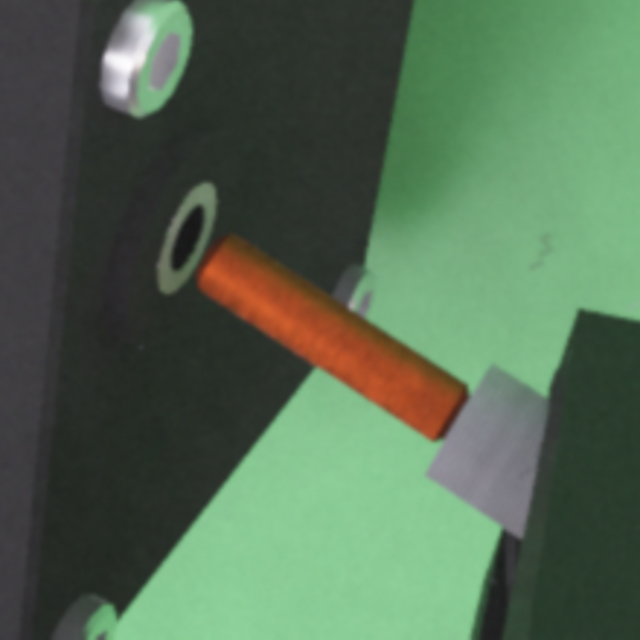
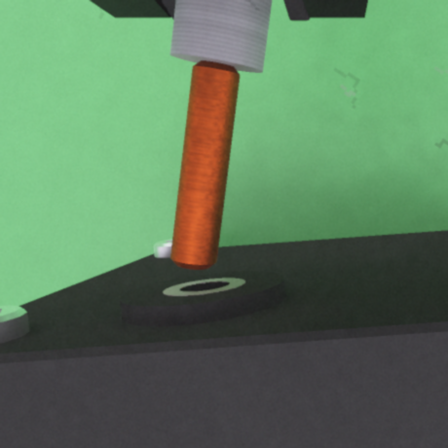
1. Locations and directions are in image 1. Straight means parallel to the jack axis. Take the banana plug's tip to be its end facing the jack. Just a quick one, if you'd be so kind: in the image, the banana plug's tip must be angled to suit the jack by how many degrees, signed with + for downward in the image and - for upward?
+10°

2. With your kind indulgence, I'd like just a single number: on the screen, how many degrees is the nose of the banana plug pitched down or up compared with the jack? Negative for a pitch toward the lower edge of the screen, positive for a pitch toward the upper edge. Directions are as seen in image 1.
+10°

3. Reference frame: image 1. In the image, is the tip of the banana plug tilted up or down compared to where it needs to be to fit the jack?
up

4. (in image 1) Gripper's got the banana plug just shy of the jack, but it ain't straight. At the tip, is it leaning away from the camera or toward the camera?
Toward

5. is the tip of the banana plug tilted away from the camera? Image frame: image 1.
no

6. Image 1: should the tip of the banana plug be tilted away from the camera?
yes

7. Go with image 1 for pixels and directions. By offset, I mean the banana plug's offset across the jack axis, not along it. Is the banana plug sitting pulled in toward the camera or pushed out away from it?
Pulled in toward the camera, 1 mm.

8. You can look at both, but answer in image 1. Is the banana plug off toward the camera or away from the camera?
toward the camera
